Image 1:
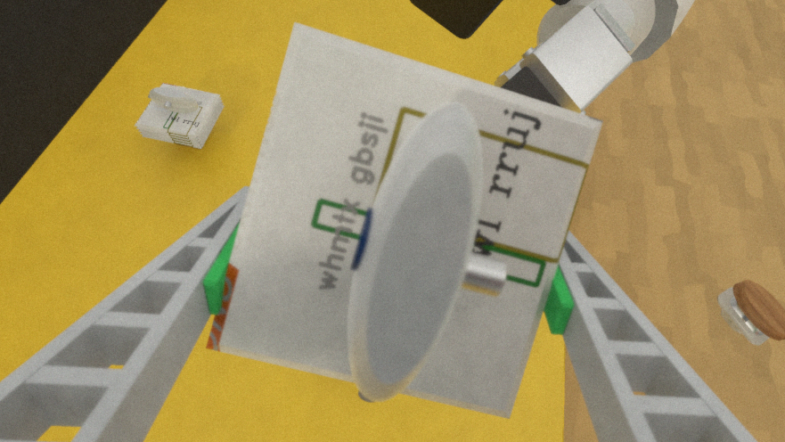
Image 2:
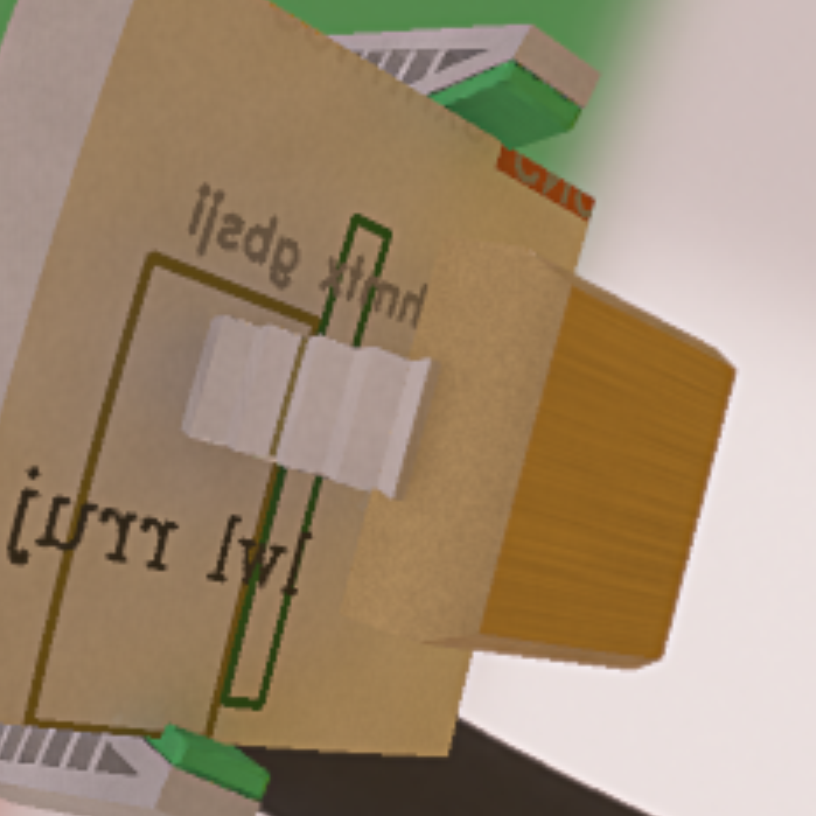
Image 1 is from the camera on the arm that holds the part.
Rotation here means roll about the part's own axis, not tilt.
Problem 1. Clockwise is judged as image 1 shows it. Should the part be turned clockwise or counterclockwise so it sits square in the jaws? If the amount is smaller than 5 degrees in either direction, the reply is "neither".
counterclockwise
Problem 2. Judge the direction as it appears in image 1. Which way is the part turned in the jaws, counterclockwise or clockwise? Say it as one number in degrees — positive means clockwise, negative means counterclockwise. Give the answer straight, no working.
+12
